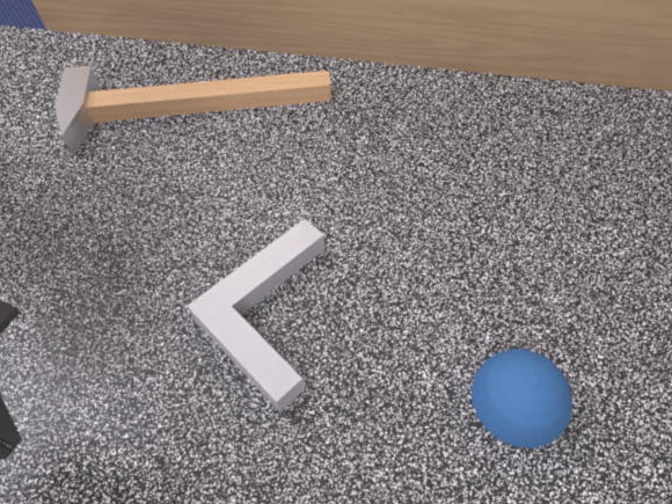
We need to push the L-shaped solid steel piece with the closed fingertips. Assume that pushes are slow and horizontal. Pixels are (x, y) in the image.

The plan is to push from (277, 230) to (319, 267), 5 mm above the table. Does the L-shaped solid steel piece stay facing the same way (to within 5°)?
No.
